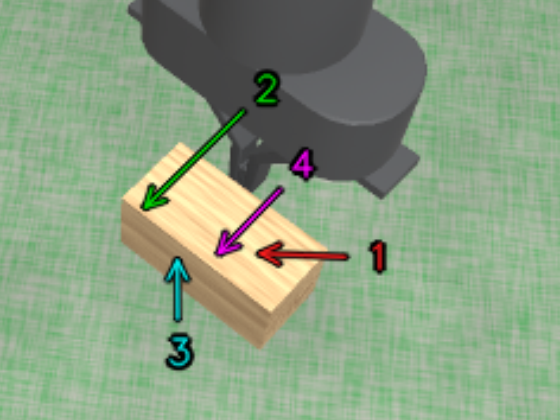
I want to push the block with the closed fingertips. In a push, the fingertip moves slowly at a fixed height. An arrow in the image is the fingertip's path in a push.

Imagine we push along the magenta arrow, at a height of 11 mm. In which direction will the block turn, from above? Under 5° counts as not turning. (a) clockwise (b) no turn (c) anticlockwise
b
